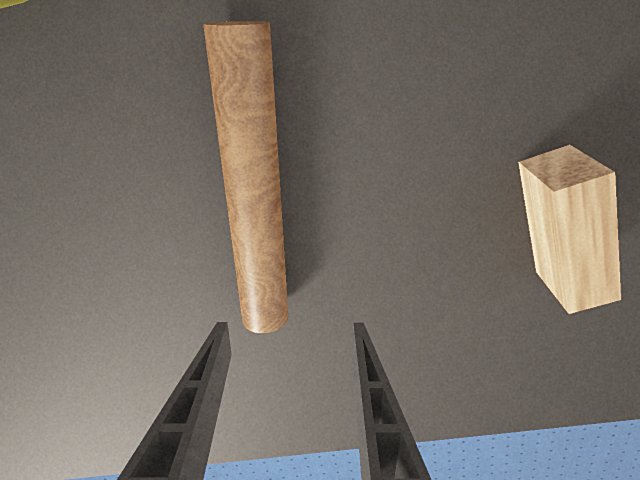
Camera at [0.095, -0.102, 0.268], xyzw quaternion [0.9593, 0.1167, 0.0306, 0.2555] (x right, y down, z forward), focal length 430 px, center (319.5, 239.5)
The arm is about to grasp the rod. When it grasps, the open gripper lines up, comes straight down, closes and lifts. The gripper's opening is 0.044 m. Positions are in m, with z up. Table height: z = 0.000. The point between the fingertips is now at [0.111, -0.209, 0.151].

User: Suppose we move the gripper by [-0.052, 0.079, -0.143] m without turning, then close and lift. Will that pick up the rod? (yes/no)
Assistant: yes

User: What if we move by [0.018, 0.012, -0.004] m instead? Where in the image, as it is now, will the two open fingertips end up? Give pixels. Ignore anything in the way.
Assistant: [286, 315] and [409, 316]

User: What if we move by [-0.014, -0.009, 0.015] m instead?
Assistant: [177, 382] and [308, 383]

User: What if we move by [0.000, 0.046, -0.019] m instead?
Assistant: [258, 202] and [385, 203]

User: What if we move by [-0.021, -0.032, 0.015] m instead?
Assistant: [152, 424] and [275, 424]
